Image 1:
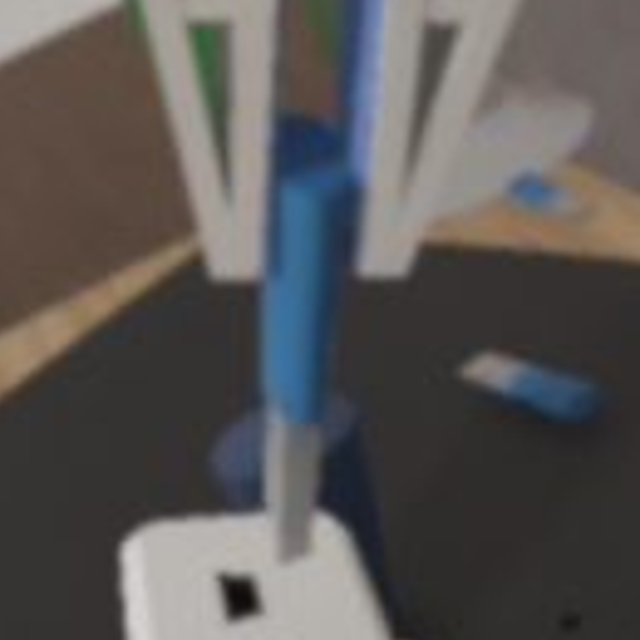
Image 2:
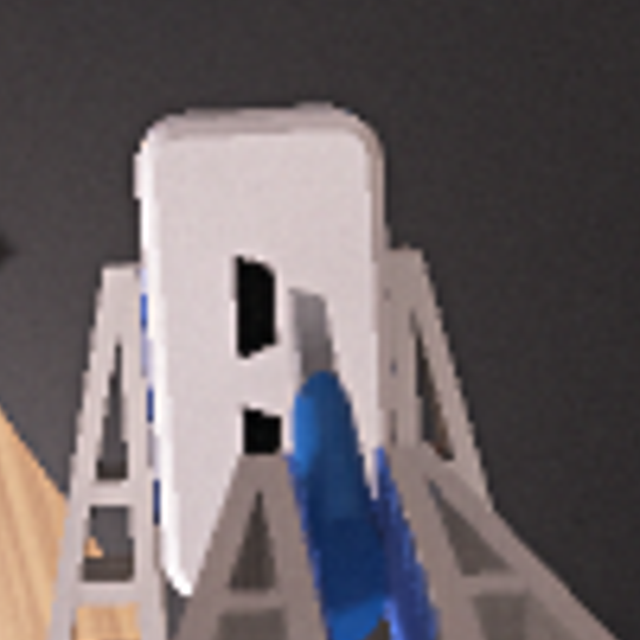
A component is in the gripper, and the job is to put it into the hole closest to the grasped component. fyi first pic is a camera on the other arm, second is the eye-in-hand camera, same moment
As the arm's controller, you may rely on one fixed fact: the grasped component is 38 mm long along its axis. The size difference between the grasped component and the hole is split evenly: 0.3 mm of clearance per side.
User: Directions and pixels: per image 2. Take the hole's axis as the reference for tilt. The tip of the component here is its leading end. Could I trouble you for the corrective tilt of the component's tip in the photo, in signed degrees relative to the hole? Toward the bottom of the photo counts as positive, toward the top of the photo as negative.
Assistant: +19°
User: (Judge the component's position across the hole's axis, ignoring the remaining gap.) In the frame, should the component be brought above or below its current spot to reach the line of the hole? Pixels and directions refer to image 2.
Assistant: Above
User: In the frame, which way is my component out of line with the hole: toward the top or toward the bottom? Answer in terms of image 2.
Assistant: bottom
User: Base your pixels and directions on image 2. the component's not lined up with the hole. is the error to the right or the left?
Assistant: to the right
